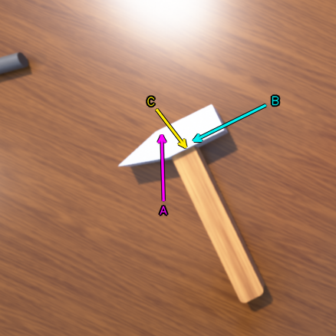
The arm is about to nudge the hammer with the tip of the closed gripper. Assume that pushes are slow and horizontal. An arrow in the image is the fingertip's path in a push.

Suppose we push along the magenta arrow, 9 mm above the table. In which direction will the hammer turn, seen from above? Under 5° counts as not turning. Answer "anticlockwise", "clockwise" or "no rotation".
clockwise
